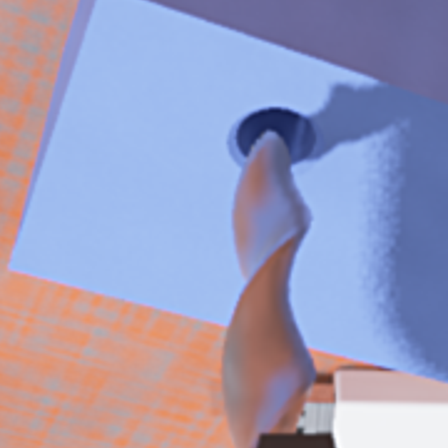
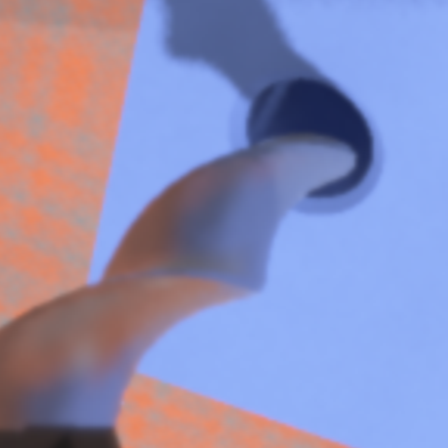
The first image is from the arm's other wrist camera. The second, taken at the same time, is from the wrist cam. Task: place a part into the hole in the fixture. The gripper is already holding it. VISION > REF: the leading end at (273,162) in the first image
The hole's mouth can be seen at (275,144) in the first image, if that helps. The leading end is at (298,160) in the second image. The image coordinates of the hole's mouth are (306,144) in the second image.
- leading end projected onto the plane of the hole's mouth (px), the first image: (274,145)

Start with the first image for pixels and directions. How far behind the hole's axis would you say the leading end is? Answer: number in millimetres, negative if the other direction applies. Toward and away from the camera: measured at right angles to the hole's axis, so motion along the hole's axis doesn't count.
0
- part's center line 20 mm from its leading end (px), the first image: (270,309)
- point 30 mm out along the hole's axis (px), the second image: (127,370)
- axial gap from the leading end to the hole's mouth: 2 mm

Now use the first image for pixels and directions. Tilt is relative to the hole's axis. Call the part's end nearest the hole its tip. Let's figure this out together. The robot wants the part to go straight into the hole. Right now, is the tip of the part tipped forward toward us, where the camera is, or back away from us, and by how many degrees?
Back away from us, 5 degrees.

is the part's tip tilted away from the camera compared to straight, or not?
yes

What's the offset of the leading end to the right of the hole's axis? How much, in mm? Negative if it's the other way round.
0

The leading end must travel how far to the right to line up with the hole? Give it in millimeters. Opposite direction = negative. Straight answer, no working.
0
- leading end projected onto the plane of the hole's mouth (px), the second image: (309,146)
